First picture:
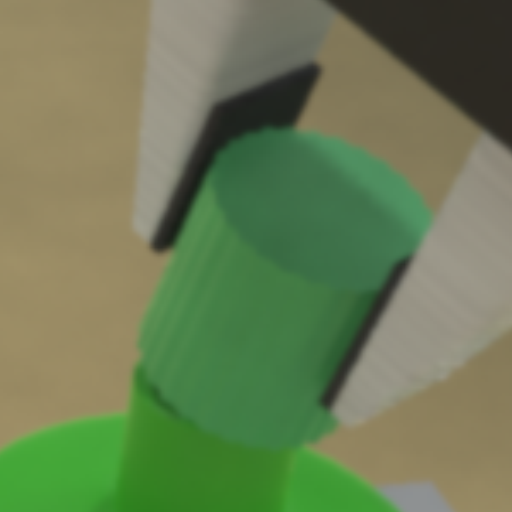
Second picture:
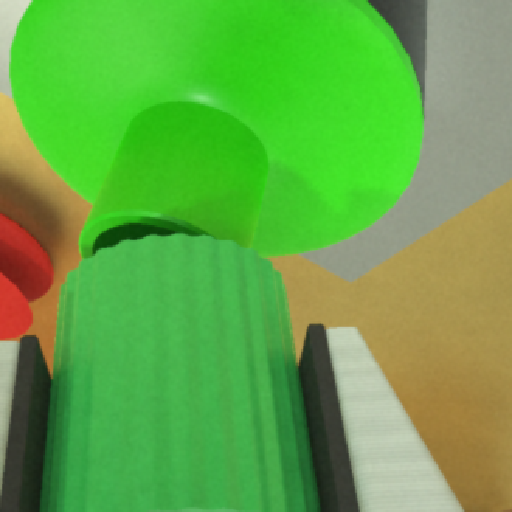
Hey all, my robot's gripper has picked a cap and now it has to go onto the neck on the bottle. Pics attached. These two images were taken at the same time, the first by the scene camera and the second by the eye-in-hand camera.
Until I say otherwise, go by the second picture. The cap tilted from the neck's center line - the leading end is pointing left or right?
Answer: Left

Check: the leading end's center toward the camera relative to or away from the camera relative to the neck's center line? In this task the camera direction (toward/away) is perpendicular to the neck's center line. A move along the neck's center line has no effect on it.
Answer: Toward
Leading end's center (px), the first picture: (243, 365)
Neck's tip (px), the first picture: (219, 382)
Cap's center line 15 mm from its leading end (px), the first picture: (287, 280)
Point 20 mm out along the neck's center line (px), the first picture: (243, 242)
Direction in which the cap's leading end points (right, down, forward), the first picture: [-0.17, 0.69, 0.70]
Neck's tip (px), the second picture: (158, 268)
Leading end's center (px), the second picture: (173, 300)
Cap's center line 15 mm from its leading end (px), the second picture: (177, 425)
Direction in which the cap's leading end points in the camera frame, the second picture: [-0.04, -0.73, 0.68]
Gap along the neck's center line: 4.0 mm
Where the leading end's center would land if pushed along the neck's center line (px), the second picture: (181, 272)
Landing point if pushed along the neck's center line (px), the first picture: (238, 392)

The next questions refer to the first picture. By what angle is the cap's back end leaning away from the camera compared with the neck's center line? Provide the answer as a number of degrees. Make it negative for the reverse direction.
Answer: -11
